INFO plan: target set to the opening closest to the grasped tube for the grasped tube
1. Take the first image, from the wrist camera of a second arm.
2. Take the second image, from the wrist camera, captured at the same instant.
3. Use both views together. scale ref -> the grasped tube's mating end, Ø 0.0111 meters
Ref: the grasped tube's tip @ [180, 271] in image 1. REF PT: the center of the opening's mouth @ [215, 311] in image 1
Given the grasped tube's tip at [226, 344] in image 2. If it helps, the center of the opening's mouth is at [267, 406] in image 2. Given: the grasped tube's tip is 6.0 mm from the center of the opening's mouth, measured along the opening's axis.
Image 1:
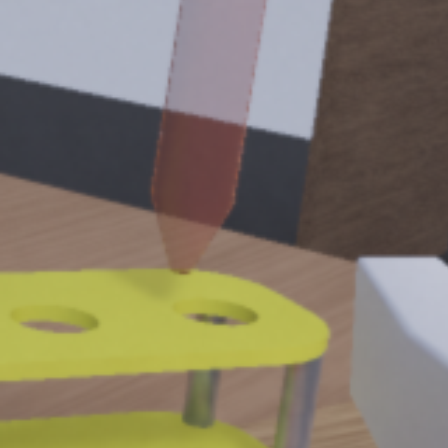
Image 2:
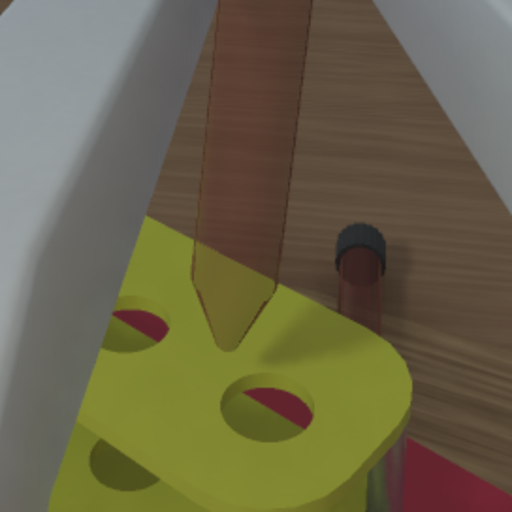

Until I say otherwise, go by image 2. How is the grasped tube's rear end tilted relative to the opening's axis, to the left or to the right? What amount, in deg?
5 degrees right

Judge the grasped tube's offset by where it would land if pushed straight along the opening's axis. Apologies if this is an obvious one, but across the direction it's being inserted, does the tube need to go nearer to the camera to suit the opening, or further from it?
nearer

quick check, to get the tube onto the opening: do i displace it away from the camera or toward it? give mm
toward the camera, 3.8 mm
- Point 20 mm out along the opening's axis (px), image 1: [234, 170]
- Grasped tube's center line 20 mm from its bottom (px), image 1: [203, 125]
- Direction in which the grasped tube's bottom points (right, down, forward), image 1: [-0.14, 0.97, 0.21]
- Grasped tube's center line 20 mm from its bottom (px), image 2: [242, 208]
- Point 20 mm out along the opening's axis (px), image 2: [269, 270]
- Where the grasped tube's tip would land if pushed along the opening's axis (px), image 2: [226, 383]
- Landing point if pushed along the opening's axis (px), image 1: [175, 313]

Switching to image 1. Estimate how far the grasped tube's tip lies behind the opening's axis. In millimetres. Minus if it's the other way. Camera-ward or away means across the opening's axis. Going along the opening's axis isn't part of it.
-3.5
